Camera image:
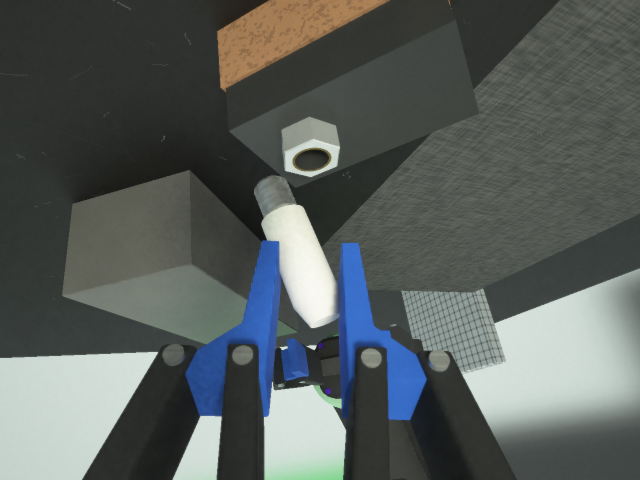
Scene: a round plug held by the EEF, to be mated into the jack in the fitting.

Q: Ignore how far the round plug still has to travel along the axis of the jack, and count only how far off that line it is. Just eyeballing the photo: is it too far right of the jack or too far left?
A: It's too far left.
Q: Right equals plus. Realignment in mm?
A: 16 mm
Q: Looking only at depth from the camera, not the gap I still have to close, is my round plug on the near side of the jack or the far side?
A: It's on the near side.
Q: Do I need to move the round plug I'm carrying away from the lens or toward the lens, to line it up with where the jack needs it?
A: I need to move it away from the lens.
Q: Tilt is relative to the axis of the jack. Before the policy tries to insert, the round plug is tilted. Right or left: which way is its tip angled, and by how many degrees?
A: Left, 13.8 degrees
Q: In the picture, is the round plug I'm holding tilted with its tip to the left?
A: Yes
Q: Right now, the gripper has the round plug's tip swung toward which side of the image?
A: Left
